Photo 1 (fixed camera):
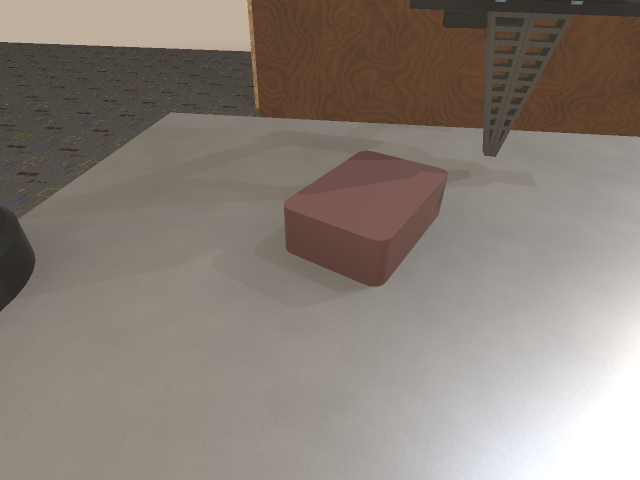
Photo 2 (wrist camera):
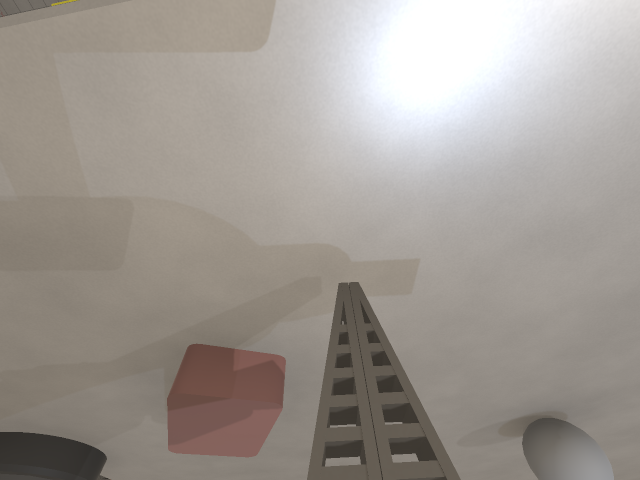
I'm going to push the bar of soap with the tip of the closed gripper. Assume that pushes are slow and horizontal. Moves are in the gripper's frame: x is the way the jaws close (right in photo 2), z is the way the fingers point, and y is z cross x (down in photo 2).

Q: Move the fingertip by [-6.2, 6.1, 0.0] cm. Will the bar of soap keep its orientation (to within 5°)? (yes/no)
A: no

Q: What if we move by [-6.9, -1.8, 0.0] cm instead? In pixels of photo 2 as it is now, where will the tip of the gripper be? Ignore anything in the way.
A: [130, 264]
